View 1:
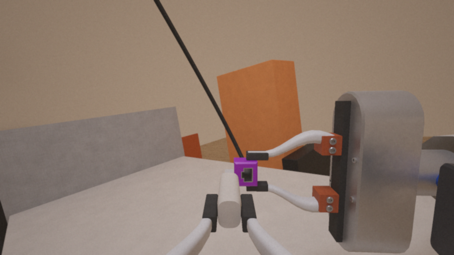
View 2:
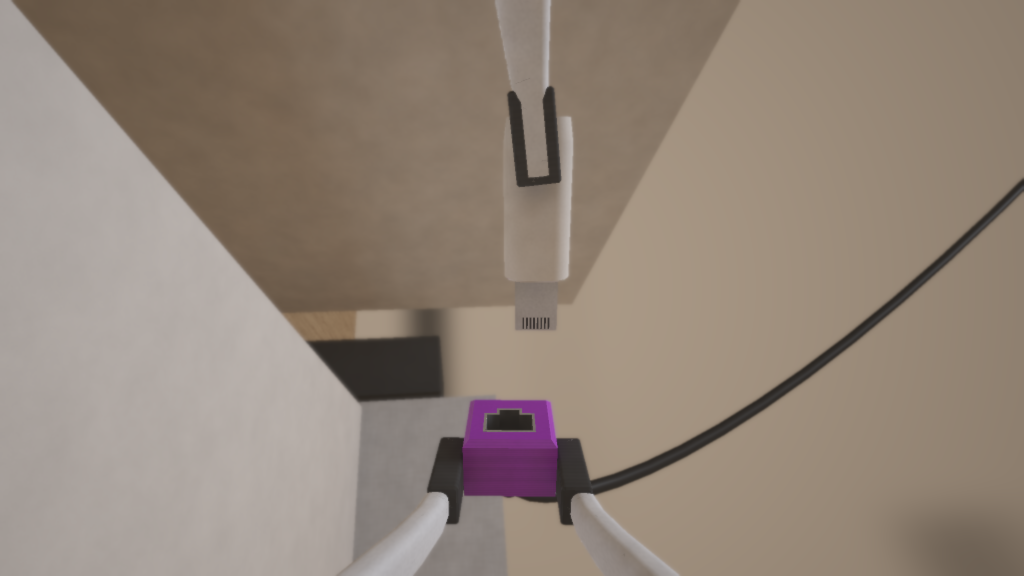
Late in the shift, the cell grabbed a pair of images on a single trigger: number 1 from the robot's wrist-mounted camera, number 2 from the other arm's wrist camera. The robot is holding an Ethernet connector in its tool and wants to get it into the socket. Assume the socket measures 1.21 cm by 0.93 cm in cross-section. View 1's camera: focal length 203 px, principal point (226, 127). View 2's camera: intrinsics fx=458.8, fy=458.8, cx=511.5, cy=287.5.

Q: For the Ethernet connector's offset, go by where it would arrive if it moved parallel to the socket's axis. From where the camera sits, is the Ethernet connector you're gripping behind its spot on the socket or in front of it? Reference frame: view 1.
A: In front
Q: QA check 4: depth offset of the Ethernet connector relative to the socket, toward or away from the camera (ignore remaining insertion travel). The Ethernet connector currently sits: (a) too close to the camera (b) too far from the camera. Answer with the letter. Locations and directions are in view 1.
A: a
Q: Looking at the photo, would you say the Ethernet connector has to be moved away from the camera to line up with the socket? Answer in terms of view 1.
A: Yes
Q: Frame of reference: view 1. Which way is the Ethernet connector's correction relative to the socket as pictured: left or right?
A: Right
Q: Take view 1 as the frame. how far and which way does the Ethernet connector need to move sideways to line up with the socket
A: 16 mm right
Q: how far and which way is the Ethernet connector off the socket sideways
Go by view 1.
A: 16 mm left
